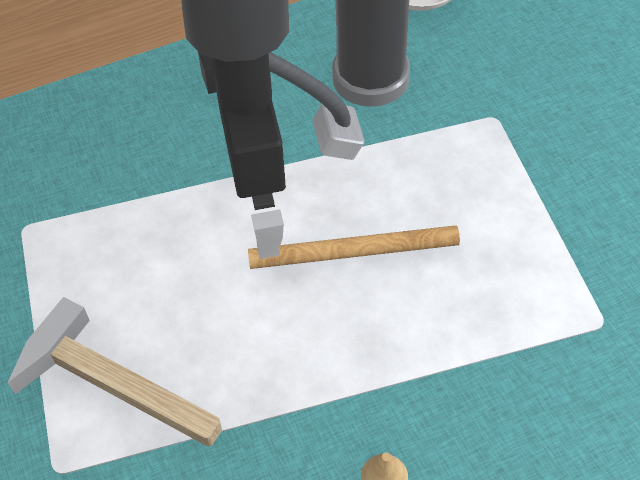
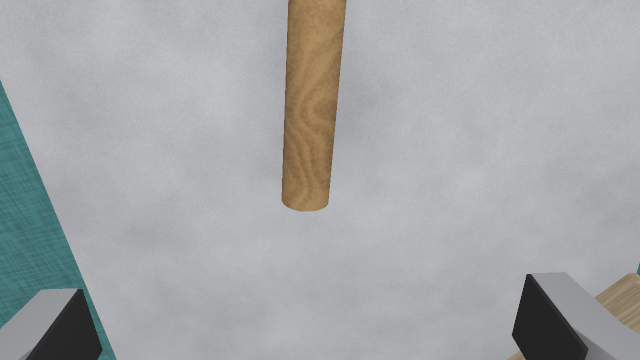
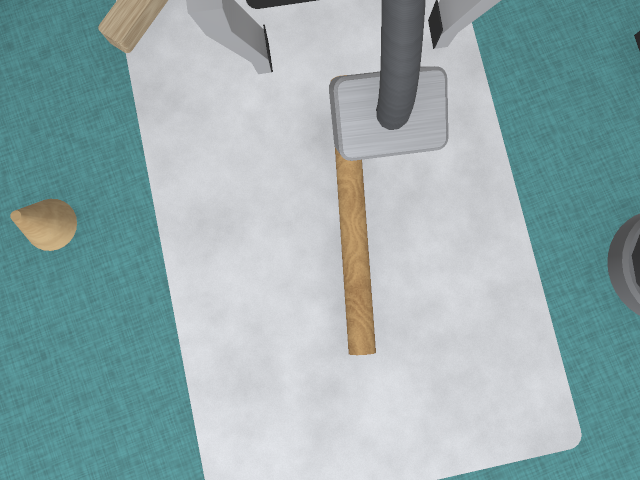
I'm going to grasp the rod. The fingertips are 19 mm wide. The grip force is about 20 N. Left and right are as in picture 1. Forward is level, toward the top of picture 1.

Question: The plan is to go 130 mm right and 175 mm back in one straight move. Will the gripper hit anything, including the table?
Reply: No.
